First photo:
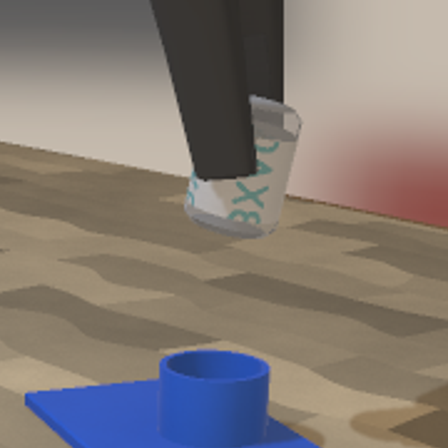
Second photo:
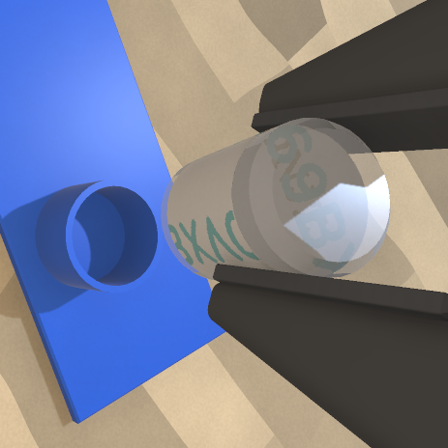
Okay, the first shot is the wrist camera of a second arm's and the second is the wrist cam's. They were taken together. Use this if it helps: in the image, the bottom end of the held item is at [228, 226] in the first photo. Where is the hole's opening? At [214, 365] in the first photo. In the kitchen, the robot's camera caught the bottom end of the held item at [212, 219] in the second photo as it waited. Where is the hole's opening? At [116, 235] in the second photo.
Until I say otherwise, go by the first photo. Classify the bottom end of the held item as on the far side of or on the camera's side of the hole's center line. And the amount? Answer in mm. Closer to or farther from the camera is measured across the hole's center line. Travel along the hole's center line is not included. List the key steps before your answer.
The first photo: leading end at [228, 226], hole at [214, 365]
The second photo: leading end at [212, 219], hole at [116, 235]
Let g be the gap along the axis, d the offset away from the first photo's camera, and s the offset to the right in the first photo
s ≈ 1.7 mm
In the first photo it looks 32.1 mm out along the axis: 0.96 g + 0.28 d = 32.1
In the second photo it looks -2.7 mm across the axis (down is positive): 0.99 d - 0.1 s = -2.7
Solving: g = 34.2 mm, d = -2.6 mm
Answer: 2.6 mm to the camera's side

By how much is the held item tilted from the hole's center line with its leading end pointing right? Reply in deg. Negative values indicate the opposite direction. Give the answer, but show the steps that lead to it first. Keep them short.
Leading end at [228, 226]
20 mm back along its center line: [247, 143]
If it were straight, that would be at [231, 140]
The difference has a component of 15.9 px right
At about 4.4 px/mm, that's 15.9 / 4.4 = 3.6 mm
Its back end leans asin(3.6 / 20) = 10° that way, so its leading end points left
Answer: -10

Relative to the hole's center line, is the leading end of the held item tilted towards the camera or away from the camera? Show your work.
If it were straight, the held item would be seen about 79° from end-on
It's seen about 76° from end-on
Its back end leans 79 - 76 = 3° towards the camera, so its leading end points away from the camera
Answer: away
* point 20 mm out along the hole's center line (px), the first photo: [218, 283]
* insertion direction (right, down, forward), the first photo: [-0.03, 0.97, 0.25]
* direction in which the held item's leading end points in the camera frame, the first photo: [-0.21, 0.93, 0.32]
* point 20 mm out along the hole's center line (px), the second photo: [169, 234]
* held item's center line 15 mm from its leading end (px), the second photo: [263, 208]
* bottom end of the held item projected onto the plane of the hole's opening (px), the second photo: [110, 224]
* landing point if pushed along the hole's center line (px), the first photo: [221, 368]

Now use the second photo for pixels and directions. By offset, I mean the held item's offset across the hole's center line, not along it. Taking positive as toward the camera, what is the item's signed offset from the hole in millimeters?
+1.4 mm

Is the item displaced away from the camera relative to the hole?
No

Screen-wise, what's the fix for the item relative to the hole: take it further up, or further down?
Take it further down on the screen.

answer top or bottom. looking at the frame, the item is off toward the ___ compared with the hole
top
